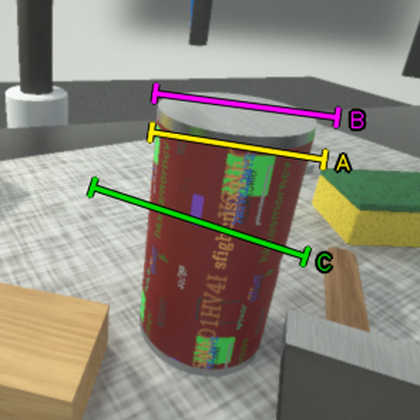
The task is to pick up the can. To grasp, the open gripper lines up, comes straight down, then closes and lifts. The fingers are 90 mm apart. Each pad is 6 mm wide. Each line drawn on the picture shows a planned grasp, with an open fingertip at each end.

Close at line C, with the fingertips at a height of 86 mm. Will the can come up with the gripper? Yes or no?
No
